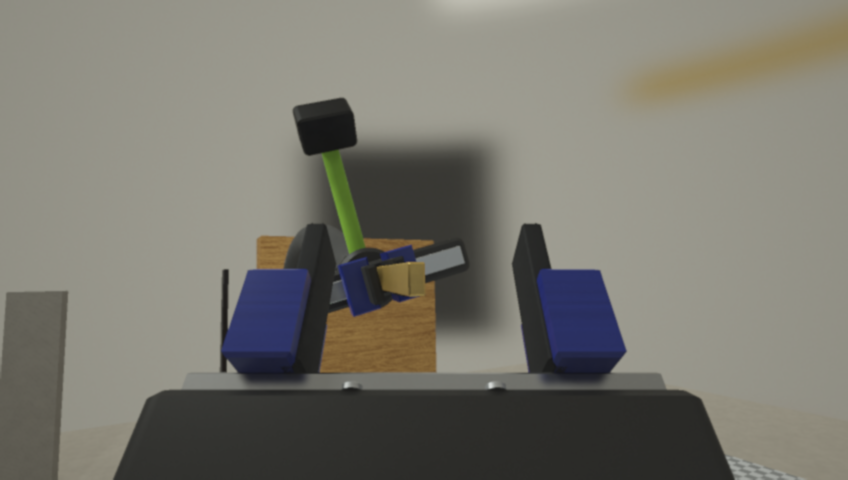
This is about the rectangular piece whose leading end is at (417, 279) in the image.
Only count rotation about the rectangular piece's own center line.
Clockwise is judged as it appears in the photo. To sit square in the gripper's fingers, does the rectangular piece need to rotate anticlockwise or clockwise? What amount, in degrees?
15.2° anticlockwise

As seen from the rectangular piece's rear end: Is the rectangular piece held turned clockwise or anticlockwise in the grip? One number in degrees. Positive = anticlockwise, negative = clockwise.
15.2
